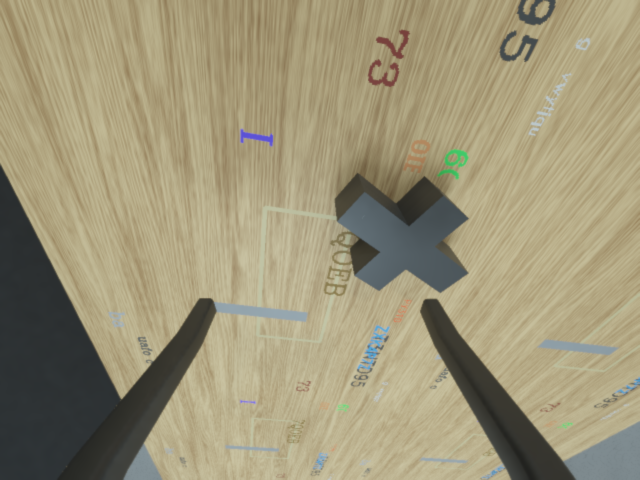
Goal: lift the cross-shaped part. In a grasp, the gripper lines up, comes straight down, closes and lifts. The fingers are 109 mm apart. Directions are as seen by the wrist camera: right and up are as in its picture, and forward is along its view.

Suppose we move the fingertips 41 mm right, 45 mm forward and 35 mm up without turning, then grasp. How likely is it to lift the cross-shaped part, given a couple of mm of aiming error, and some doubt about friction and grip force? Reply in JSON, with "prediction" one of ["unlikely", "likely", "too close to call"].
{"prediction": "likely"}

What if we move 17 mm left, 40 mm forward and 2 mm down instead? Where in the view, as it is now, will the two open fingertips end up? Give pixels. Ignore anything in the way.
[214, 294] and [374, 294]

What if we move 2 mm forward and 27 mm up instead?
[216, 254] and [420, 255]
